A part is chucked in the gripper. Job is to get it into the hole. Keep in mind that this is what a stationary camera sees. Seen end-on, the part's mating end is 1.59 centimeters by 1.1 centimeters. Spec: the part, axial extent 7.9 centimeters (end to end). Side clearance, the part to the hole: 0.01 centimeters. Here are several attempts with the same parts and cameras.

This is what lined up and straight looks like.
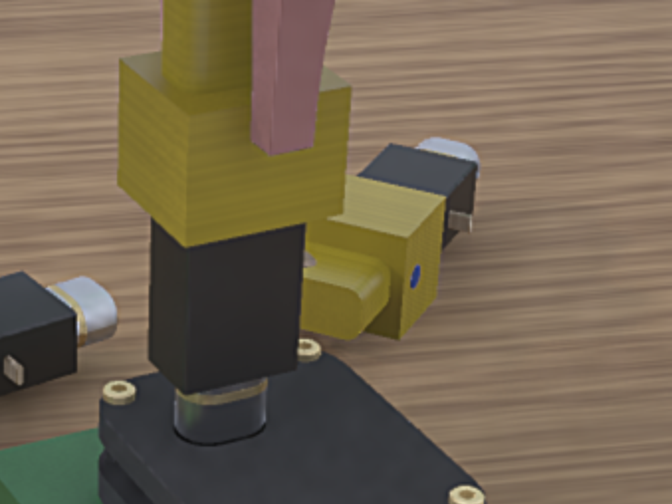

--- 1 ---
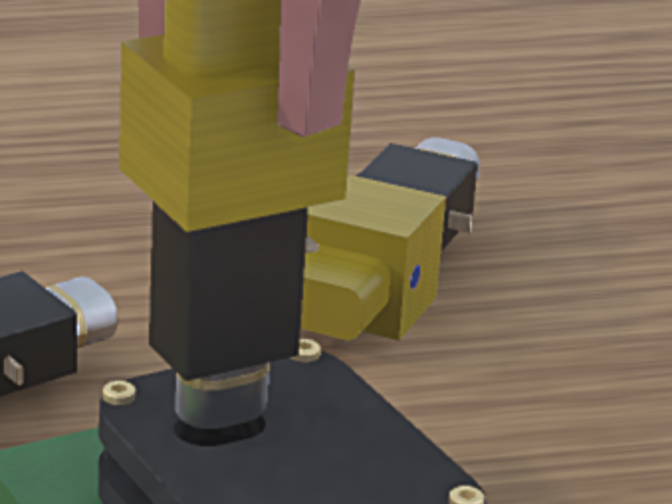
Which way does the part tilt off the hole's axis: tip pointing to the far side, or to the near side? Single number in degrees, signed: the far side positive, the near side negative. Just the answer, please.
0
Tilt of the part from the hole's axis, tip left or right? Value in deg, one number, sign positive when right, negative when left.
0
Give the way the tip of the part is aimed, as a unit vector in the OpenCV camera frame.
[-0.02, 0.84, 0.54]

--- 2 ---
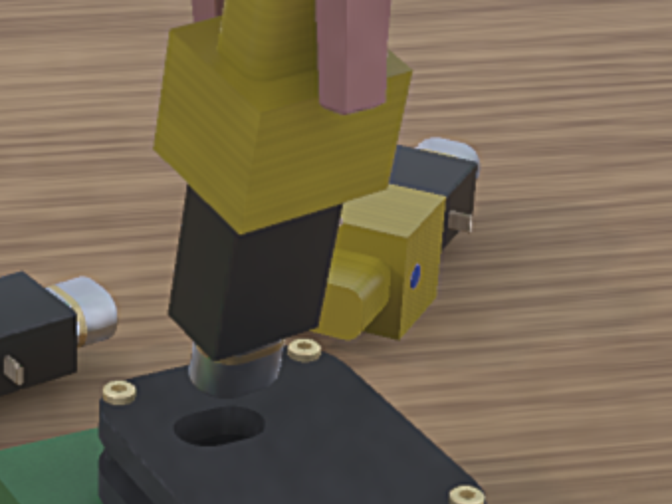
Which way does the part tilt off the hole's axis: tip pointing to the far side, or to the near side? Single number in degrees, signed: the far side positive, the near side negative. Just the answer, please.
10
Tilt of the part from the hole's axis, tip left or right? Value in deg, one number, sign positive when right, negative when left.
-6
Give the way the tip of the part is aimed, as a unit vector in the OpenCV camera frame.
[-0.11, 0.74, 0.67]
